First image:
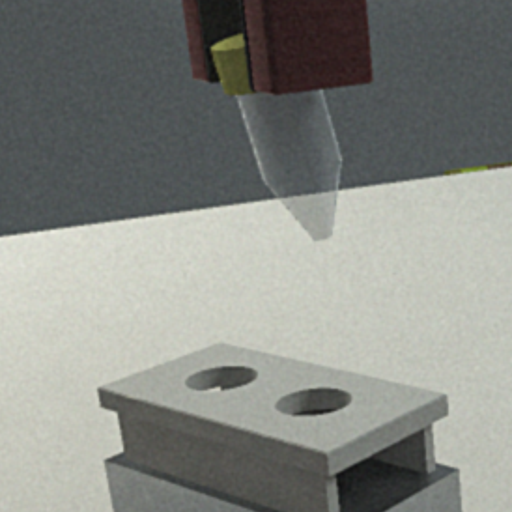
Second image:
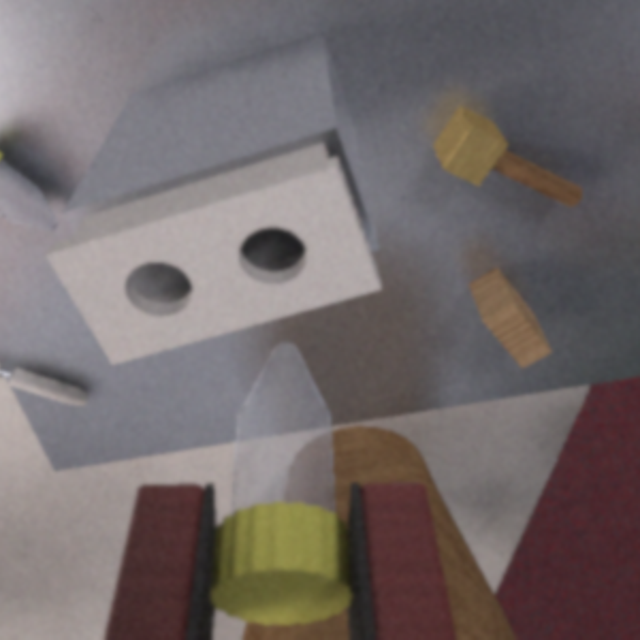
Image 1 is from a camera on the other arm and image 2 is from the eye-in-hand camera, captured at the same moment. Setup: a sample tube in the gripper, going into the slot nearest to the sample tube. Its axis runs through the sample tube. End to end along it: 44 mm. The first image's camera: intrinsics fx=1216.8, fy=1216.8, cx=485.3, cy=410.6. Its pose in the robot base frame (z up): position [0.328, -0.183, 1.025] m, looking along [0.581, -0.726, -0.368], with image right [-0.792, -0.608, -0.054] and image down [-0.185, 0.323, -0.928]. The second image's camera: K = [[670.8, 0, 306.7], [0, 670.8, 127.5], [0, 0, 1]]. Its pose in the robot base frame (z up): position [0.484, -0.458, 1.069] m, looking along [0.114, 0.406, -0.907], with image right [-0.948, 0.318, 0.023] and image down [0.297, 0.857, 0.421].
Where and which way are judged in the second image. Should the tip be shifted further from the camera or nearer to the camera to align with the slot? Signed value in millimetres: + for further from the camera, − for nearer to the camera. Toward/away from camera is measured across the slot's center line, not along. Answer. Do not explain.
5
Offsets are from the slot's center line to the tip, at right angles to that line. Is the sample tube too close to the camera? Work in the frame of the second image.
Yes.
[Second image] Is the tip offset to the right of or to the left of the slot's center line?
Right
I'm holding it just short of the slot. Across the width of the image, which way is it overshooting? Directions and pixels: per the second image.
To the right.
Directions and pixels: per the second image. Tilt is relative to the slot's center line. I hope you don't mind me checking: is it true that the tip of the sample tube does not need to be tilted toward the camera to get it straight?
Yes
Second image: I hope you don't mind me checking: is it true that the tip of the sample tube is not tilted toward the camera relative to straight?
No
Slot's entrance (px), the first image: (313, 401)
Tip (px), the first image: (322, 236)
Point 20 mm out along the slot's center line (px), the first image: (304, 318)
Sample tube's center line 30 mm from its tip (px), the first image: (282, 101)
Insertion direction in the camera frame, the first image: [0.05, 0.93, 0.37]
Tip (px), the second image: (285, 348)
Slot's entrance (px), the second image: (273, 256)
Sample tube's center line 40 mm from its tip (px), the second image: (281, 570)
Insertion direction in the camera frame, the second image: [-0.02, -0.42, 0.91]
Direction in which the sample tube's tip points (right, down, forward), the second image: [-0.01, -0.59, 0.81]
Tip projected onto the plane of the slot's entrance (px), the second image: (286, 240)
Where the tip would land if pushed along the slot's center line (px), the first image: (339, 400)
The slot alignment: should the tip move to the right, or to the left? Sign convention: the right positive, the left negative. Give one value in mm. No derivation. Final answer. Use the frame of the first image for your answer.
-6
